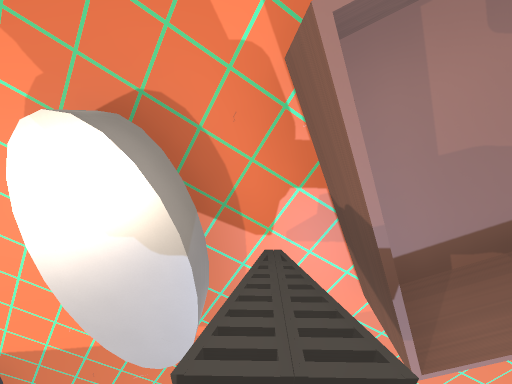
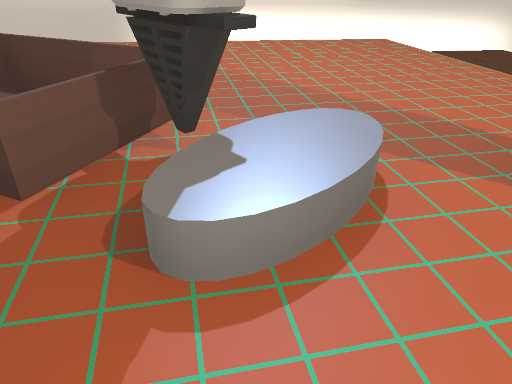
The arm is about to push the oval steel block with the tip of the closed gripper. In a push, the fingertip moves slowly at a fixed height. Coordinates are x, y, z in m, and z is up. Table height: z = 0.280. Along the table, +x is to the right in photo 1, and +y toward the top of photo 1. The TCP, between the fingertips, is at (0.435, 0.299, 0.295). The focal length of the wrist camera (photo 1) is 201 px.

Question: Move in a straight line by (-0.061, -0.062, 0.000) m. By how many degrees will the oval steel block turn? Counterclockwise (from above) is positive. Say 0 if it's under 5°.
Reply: -16

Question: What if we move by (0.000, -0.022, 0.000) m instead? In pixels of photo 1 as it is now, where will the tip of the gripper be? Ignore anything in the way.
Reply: (271, 283)

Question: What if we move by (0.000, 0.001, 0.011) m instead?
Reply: (274, 267)
